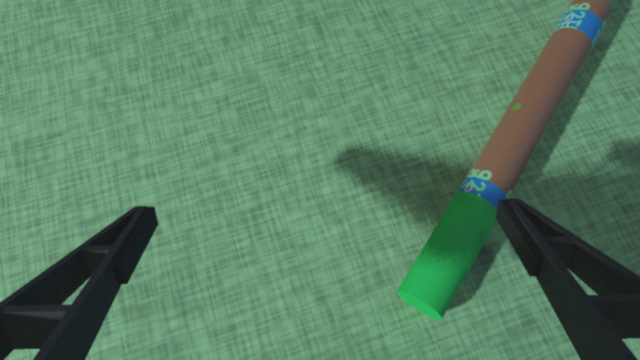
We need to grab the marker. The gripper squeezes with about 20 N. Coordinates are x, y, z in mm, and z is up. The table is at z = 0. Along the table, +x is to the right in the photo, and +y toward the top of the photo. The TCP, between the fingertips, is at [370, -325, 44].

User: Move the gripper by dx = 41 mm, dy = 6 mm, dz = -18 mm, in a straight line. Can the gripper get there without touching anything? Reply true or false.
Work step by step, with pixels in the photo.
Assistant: Path of the gripper's tip: [326, 211] to [462, 208]
Height above the table: 44 mm to 27 mm
Nothing is in the way.
Answer: true

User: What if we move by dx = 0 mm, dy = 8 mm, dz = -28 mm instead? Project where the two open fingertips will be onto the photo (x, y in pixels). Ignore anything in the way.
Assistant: [188, 218] and [465, 212]

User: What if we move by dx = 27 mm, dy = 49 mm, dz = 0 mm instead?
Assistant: [263, 61] and [563, 54]

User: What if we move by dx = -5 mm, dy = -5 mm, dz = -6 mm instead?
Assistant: [143, 239] and [473, 232]

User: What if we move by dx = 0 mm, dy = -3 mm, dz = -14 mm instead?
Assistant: [171, 238] and [482, 232]

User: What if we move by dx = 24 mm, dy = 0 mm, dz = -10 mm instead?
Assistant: [253, 224] and [571, 218]

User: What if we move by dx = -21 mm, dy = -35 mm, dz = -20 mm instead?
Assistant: [92, 355] and [415, 349]
